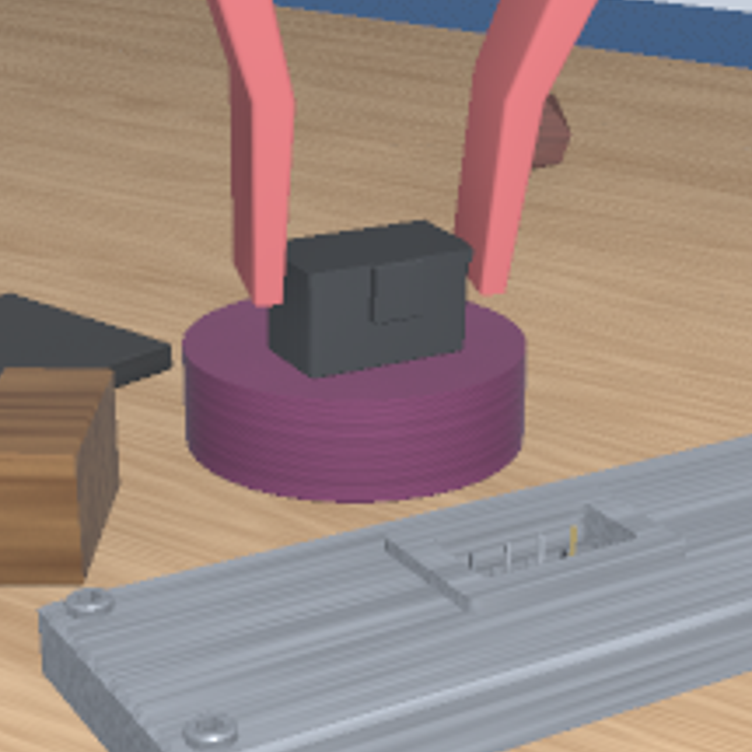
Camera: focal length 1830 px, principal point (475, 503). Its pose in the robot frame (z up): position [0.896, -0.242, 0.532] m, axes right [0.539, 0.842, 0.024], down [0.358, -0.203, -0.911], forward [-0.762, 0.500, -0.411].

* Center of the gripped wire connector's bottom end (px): (366, 349)
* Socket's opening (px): (535, 538)
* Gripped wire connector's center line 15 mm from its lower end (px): (369, 254)
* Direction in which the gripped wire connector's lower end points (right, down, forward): [-0.05, 0.90, 0.44]
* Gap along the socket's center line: 21.7 mm
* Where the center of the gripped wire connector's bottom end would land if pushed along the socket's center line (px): (366, 481)
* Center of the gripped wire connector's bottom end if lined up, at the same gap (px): (541, 399)
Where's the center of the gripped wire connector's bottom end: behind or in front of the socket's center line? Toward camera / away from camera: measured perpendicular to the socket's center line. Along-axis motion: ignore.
Behind
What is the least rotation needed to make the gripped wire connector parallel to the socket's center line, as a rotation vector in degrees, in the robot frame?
[0, -2, 0]
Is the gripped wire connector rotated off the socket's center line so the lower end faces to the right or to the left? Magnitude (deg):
Left, 2 degrees
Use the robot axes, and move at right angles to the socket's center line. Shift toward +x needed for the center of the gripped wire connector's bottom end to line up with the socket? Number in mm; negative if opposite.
30.3
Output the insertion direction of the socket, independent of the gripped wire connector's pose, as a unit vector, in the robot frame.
[0.00, 0.00, -1.00]
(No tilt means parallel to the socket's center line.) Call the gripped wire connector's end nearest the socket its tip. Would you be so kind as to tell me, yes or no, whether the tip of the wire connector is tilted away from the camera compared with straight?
Yes
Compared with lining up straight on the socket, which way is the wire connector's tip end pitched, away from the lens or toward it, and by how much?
Away from the lens, 2°
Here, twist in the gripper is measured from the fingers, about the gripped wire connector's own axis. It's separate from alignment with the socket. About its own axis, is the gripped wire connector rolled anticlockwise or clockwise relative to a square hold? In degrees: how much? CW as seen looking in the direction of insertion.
Anticlockwise, 14 degrees
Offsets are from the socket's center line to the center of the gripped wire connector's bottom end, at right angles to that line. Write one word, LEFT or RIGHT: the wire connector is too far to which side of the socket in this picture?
LEFT
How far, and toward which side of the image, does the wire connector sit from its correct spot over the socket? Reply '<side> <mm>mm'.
left 25.7mm
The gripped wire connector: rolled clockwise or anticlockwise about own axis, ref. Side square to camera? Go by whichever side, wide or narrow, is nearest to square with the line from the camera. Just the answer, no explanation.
Anticlockwise
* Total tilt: 3 degrees
